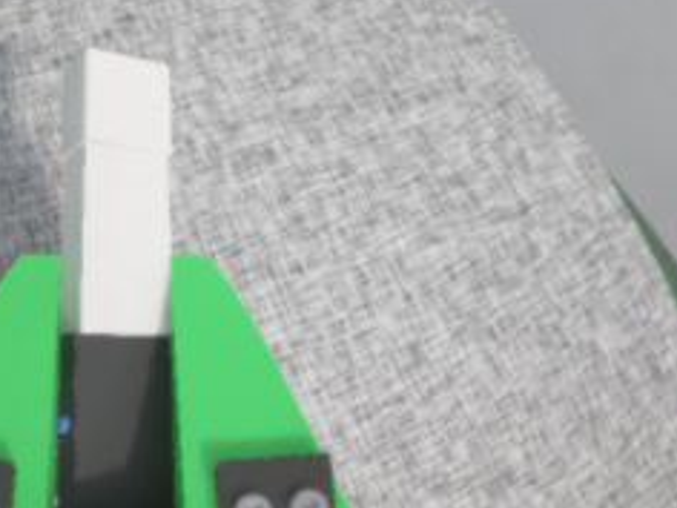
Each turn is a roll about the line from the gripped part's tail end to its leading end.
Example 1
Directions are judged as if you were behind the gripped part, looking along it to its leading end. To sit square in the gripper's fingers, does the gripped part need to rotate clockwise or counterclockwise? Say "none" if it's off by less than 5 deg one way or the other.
counterclockwise
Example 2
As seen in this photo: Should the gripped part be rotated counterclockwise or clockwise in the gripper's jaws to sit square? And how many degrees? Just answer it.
counterclockwise, 26 deg
